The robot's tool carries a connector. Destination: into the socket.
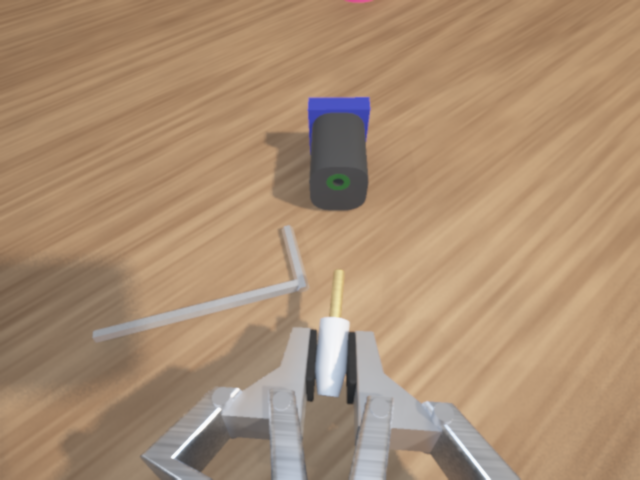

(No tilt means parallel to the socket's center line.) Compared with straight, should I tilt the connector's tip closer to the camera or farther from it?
Farther from the camera.

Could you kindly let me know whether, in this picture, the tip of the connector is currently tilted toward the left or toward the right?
The tip is tilted toward the right.
